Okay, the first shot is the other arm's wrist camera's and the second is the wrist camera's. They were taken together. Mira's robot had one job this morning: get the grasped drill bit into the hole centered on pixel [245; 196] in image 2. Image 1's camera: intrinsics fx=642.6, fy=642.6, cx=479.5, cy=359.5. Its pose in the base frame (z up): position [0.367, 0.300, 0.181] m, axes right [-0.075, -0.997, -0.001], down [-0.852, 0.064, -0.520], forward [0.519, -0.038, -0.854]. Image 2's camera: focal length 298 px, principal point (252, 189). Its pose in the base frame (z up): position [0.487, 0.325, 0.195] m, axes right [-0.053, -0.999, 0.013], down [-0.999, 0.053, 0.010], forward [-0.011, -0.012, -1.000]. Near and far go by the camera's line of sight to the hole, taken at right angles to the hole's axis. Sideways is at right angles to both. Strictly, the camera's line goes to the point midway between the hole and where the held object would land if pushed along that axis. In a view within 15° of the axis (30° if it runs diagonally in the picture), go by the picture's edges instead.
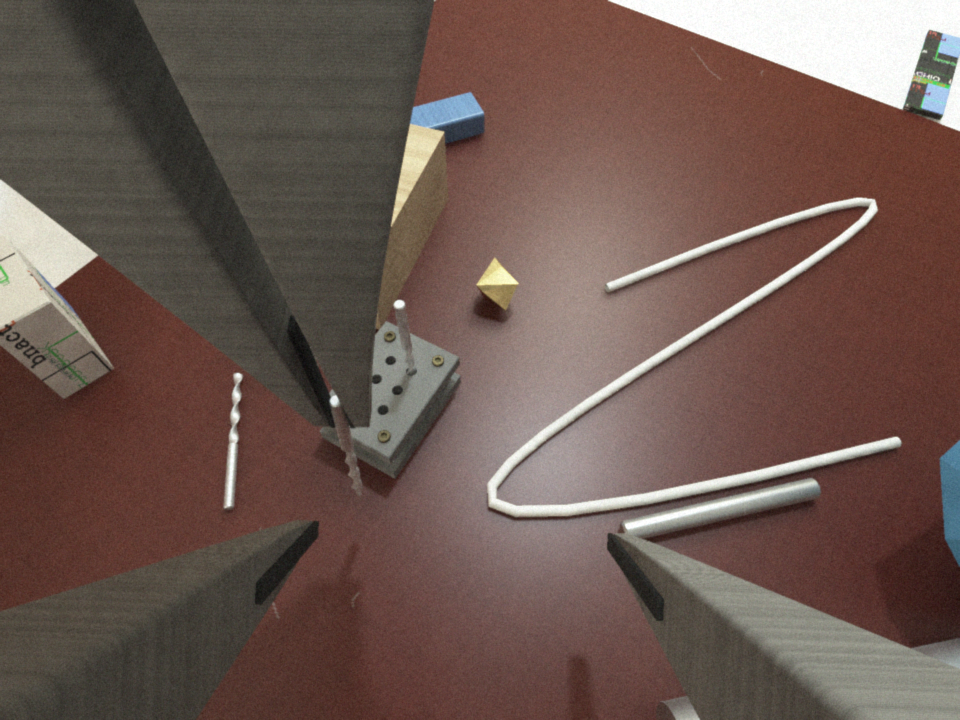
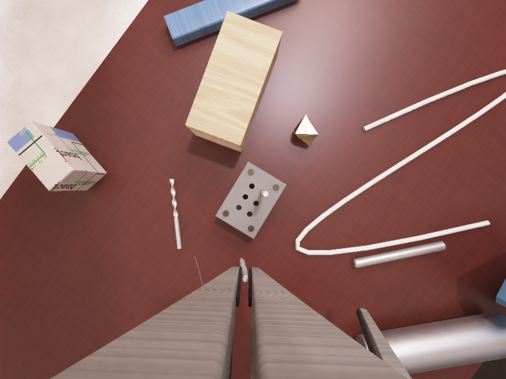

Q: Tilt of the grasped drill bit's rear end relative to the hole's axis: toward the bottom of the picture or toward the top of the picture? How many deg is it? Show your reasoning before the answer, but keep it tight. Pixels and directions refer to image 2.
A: Leading end at (242, 260)
50 mm back along its center line: (245, 277)
If it were straight, that would be at (239, 284)
The difference has a component of 6.5 px toward the top of the picture
At about 1.95 px/mm, that's 6.5 / 1.95 = 3.3 mm
Its rear end leans asin(3.3 / 50) = 4° that way, so its leading end points toward the bottom of the picture
=> up, 4 degrees
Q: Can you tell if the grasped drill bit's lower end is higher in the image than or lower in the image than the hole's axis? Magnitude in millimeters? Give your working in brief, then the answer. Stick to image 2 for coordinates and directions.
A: Leading end at (242, 260), hole at (245, 196)
Gap along the axis ≈ 6.1 mm
Pushed straight in, it lands at (242, 258)
Its miss has a component of 61.1 px toward the bottom of the picture
Scale that way ≈ 1.43 px/mm
Offset = 61.1 / 1.43 = 42.7 mm
=> lower, 42.7 mm
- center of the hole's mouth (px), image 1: (376, 379)
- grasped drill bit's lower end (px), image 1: (358, 491)
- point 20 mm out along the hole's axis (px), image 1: (367, 348)
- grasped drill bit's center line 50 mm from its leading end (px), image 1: (337, 406)
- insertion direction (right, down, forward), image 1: [0.00, 0.52, 0.85]
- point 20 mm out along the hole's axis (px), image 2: (244, 198)
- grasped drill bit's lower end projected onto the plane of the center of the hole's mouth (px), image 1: (361, 497)
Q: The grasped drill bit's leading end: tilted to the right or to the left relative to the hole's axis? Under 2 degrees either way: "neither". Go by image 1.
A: left
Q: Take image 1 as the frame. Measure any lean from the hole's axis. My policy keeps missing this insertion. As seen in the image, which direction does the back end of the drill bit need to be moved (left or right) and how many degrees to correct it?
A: Left, 4 degrees
